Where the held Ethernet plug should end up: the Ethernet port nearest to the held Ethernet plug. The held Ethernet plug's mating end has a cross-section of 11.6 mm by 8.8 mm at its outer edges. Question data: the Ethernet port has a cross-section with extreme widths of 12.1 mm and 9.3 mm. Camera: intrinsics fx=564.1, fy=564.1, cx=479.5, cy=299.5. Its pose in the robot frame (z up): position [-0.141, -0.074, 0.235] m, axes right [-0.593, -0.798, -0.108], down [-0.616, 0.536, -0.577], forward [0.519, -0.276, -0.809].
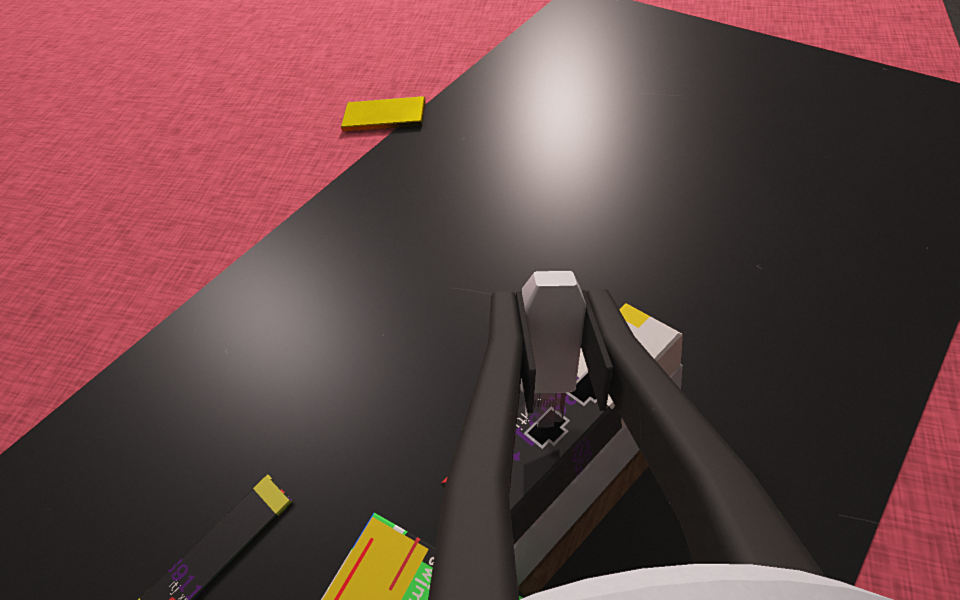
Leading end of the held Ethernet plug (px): [543, 415]
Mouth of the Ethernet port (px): [546, 427]
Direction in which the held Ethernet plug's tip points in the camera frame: [0.00, 0.83, 0.56]

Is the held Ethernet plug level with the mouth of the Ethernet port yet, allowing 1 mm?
No
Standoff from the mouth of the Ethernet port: 9 mm
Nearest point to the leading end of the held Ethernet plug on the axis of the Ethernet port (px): [542, 412]
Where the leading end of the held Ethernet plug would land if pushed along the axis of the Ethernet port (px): [547, 429]

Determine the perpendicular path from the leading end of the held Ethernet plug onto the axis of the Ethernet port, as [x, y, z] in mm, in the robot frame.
[0.9, -0.5, -0.1]

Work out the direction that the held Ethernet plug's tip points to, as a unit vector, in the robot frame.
[-0.22, 0.29, -0.93]

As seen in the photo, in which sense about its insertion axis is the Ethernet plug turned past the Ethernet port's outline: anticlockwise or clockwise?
clockwise

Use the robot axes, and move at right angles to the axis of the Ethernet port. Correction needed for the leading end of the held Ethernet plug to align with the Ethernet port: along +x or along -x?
+x

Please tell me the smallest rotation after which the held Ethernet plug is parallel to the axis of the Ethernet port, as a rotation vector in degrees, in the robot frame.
[-18, -4, 3]

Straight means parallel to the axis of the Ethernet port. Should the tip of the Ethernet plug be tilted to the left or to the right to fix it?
The tip should be tilted to the right.

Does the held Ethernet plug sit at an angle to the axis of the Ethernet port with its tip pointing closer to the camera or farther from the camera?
Closer

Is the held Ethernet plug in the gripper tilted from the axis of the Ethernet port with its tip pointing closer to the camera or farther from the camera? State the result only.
Closer
